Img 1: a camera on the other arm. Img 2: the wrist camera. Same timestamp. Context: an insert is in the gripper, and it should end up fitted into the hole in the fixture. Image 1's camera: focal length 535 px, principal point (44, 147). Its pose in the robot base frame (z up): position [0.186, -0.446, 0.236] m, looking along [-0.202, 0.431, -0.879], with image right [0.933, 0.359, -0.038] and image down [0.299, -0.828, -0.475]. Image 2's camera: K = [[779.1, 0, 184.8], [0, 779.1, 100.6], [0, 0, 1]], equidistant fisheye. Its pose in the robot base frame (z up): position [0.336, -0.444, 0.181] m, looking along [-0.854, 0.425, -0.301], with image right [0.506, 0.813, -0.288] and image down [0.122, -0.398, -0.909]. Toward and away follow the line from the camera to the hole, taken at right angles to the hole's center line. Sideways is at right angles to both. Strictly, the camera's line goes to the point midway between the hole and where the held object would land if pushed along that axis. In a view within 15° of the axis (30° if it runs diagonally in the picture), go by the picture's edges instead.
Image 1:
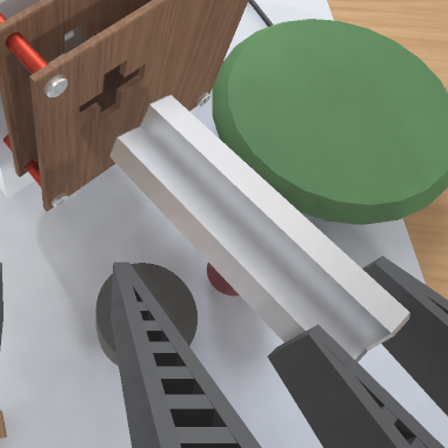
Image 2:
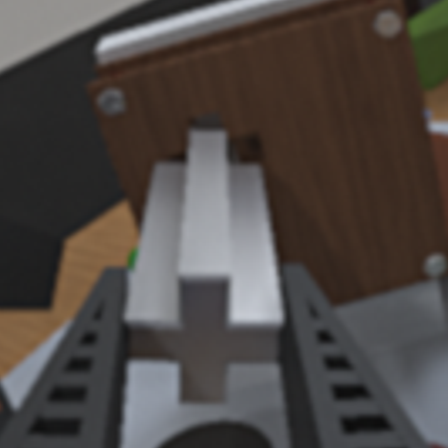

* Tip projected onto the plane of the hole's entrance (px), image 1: (107, 92)
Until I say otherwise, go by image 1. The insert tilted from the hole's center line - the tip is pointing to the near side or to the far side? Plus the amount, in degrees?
Far side, 3°
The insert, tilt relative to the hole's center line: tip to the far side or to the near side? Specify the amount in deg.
Far side, 3°
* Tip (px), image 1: (144, 129)
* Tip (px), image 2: (207, 178)
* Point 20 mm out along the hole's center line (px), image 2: (218, 190)
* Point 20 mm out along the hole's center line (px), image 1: (158, 139)
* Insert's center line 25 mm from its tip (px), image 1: (208, 192)
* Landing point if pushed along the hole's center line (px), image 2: (206, 153)
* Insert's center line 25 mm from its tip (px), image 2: (206, 221)
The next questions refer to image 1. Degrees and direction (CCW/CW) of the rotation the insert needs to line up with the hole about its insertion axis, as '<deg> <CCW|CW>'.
17 CCW
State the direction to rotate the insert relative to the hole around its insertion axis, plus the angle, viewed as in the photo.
counterclockwise, 17°
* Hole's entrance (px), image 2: (216, 158)
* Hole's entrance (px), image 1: (112, 92)
